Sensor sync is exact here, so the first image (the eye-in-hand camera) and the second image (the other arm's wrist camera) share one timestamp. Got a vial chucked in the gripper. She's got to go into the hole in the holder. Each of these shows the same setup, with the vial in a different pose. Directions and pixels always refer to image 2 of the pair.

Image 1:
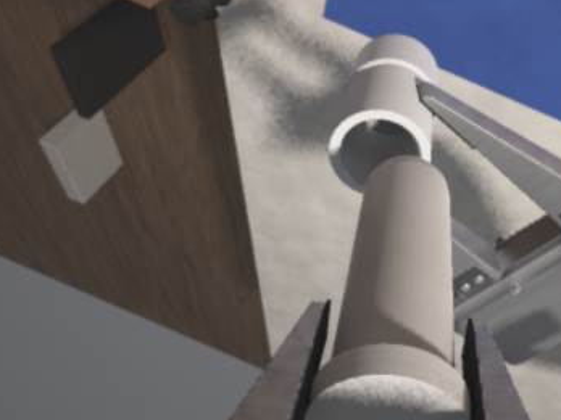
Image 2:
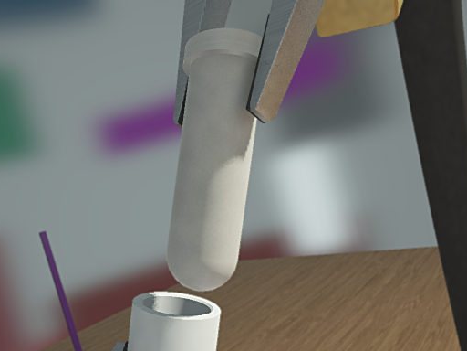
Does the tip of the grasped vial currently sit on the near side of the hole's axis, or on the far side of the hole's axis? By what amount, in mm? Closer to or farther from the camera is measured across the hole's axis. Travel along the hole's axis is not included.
7.8 mm to the near side

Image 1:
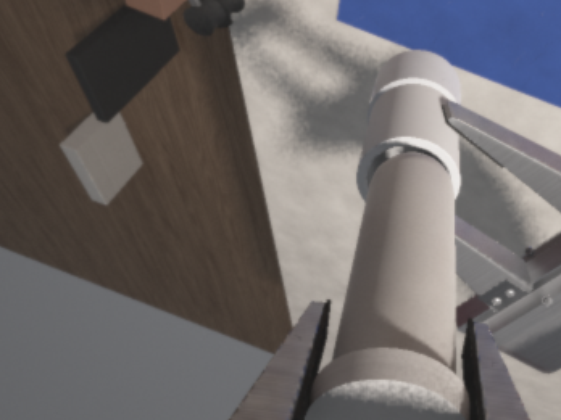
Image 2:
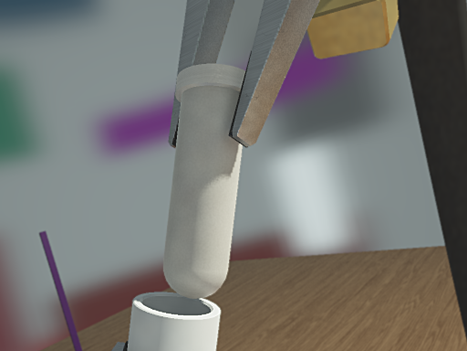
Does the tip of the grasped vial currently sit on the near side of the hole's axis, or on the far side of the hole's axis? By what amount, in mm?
3.4 mm to the far side

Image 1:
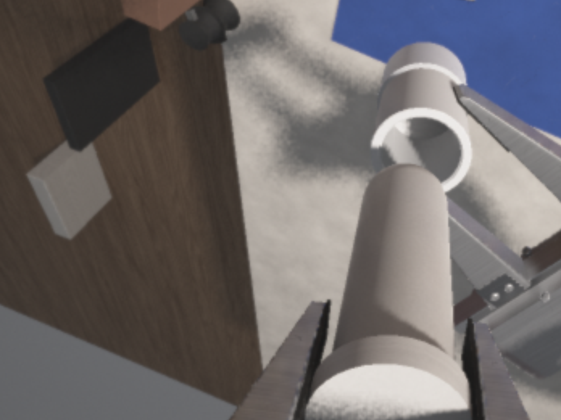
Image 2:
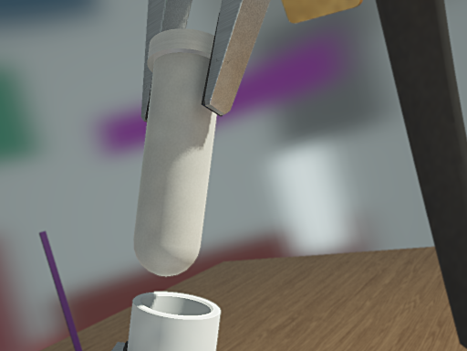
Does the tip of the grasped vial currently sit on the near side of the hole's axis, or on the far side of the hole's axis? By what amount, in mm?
1.0 mm to the near side
